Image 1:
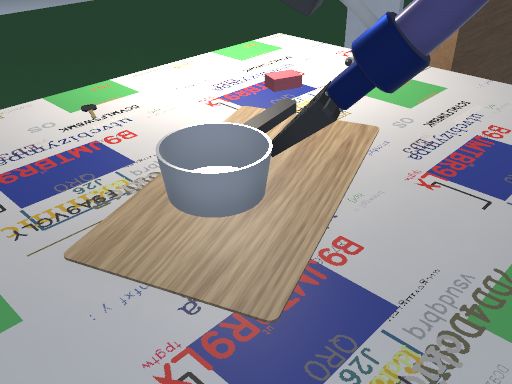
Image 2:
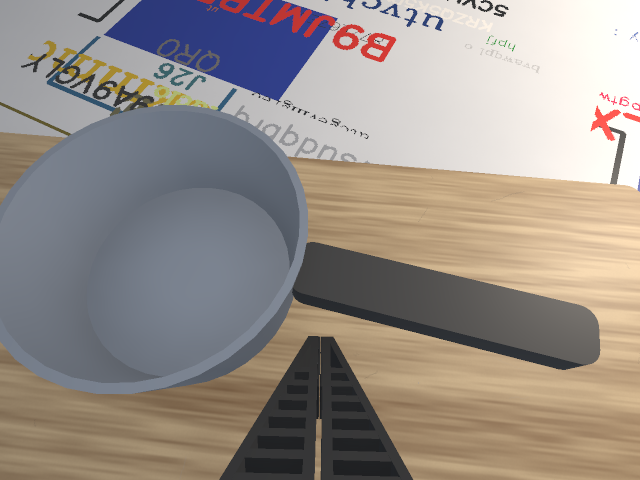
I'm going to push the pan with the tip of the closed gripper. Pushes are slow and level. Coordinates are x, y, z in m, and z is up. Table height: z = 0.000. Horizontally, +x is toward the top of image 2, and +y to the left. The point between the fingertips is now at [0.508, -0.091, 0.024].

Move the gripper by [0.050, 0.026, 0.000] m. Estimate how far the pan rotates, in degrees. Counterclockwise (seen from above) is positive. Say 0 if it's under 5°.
16

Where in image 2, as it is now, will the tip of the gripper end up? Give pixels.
[267, 245]

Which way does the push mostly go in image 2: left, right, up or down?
up

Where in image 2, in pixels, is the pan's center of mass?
[193, 262]

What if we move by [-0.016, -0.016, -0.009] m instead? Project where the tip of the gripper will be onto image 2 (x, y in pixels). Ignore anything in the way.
[358, 392]

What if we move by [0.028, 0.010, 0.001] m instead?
[299, 287]
